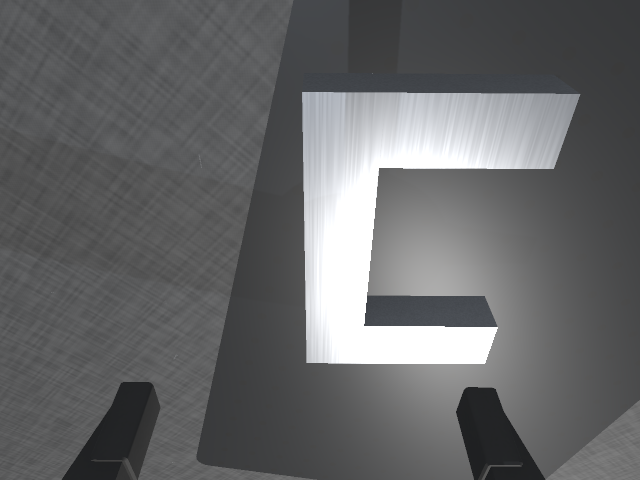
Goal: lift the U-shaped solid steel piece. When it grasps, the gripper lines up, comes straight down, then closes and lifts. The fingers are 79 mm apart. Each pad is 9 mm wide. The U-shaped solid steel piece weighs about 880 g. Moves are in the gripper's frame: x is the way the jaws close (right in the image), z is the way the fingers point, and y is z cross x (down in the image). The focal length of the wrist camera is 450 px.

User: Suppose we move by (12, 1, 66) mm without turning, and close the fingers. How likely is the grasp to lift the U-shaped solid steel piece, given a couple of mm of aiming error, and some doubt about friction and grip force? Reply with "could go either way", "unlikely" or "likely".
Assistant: could go either way

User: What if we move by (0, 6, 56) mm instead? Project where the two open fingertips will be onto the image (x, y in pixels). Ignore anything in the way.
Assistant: (204, 272) and (418, 276)

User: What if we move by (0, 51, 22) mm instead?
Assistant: (201, 424) and (415, 427)
